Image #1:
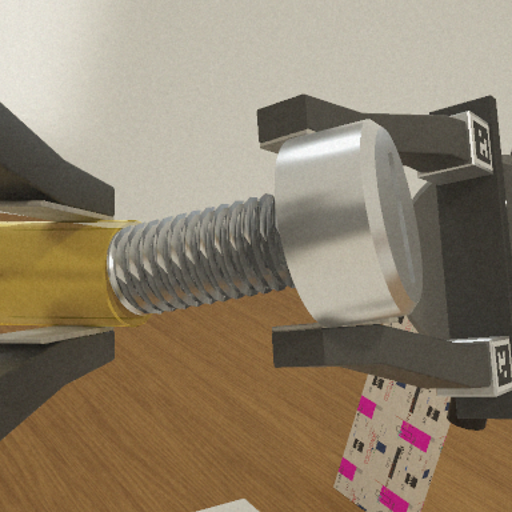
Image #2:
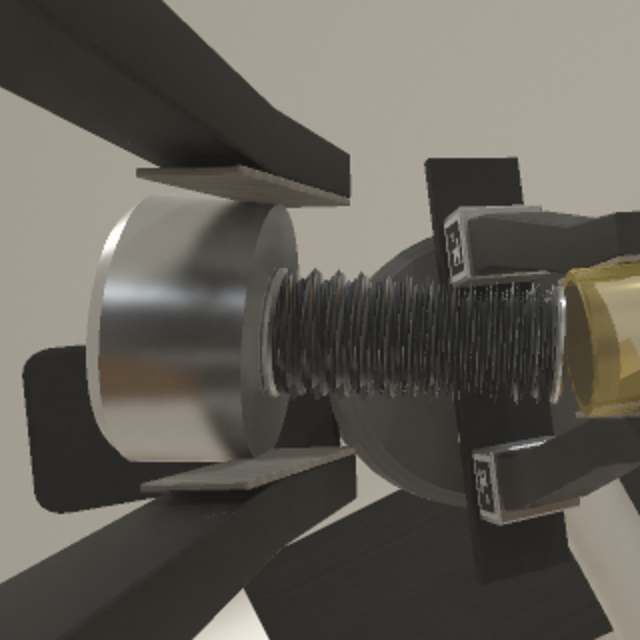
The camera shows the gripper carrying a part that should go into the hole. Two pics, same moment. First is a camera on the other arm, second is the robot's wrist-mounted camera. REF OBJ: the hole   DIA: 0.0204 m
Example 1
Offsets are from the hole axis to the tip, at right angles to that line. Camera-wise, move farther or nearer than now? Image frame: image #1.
Farther

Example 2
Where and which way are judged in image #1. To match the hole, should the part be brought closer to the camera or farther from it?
Farther

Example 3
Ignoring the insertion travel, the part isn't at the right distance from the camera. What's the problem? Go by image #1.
It's too close to the camera.

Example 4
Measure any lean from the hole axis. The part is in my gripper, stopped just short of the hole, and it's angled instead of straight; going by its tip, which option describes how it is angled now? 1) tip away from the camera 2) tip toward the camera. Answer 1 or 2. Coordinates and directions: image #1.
1

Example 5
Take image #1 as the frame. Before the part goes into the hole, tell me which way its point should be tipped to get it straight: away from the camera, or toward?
Toward

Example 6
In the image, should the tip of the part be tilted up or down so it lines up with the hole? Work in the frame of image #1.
up

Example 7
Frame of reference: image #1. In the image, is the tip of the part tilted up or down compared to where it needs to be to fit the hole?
down

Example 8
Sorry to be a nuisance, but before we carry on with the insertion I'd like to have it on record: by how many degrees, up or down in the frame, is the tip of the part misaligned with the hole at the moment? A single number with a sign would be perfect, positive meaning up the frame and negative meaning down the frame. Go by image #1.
-10°
